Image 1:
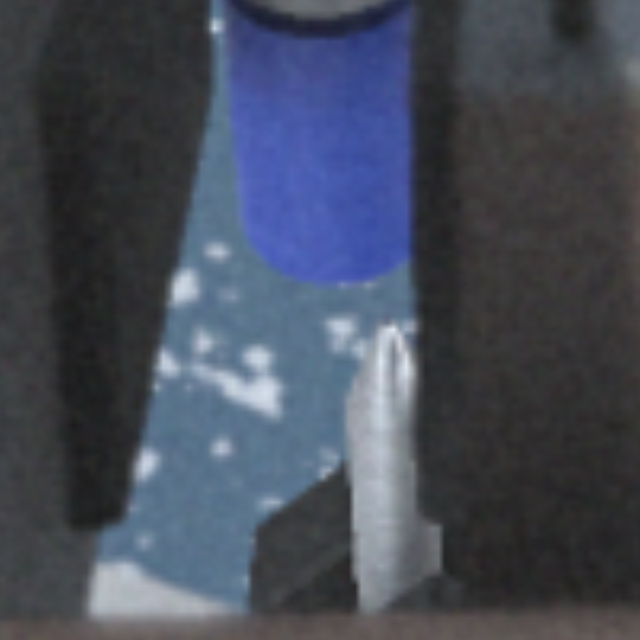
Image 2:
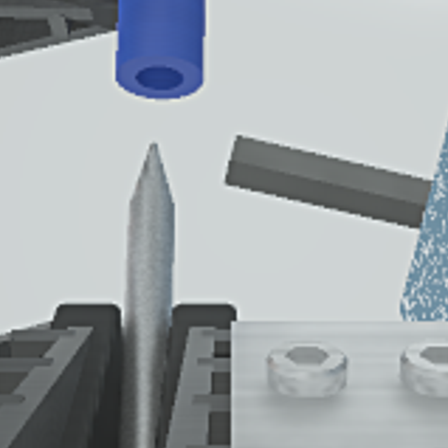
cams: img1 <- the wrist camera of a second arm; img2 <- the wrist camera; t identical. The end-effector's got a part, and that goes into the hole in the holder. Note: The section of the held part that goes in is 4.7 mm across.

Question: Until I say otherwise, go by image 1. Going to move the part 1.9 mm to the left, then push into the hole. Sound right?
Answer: Yes. It's already straight, so go ahead.
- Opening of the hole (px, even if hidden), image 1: (340, 201)
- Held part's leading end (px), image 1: (387, 320)
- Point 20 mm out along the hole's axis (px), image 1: (356, 448)
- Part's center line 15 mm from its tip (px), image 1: (395, 494)
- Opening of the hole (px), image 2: (159, 78)
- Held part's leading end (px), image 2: (153, 144)
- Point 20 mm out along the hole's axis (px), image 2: (154, 252)
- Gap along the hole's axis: 8.9 mm
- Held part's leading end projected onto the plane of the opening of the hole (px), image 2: (156, 69)
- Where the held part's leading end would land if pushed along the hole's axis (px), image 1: (381, 204)
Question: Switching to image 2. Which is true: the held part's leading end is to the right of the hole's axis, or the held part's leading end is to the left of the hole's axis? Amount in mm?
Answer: 0.4 mm left
